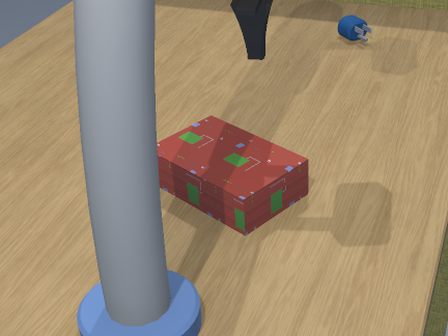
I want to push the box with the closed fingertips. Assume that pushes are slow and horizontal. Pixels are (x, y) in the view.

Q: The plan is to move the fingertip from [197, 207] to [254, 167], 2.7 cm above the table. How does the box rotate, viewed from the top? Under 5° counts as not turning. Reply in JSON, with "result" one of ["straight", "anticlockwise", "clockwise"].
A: {"result": "anticlockwise"}

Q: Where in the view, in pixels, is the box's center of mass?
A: [227, 171]

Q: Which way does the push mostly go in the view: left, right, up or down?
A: right
